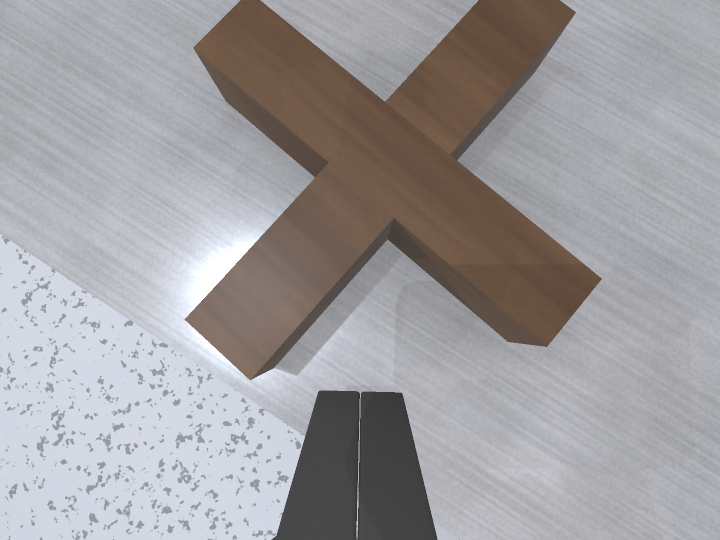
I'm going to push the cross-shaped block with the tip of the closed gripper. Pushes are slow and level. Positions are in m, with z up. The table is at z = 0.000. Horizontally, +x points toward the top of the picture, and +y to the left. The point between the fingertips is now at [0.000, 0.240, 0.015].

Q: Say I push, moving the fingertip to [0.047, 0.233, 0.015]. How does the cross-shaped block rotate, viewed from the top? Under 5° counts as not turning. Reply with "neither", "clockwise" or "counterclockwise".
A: neither

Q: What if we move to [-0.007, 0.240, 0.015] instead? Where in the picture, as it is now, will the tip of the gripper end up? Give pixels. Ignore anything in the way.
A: [359, 447]

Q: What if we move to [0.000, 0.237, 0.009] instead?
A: [373, 408]
